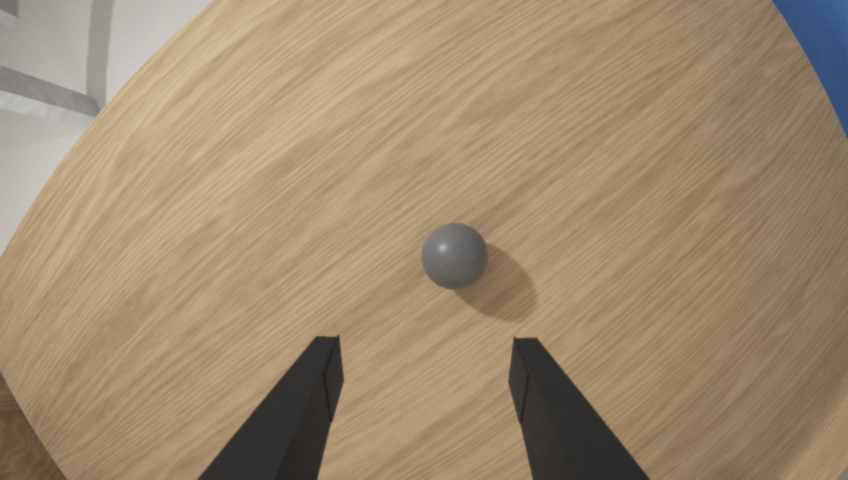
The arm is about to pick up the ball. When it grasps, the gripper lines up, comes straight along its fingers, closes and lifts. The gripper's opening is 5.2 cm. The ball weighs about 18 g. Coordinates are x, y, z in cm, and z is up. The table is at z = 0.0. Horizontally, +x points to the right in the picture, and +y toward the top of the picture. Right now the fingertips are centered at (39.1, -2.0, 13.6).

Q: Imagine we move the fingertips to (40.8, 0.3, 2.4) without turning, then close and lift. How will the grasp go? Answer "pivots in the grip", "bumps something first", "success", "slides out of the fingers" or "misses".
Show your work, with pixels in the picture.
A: Open fingertips: (410, 256) and (502, 256)
Their height above the table: 2.4 cm
Way in: clear.
The fingers overlap it by 1.5 cm from their tips.
Width at the pads: 3.6 cm
Once gripped, the pads press on it about 10° from head-on.
Weight: about 18 g
Center of mass: (454, 256)
The pads can hold that.
Answer: success

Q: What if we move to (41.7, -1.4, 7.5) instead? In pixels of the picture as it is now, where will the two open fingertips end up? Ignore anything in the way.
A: (426, 302) and (540, 301)

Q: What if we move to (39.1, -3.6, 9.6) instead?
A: (362, 365) and (490, 366)
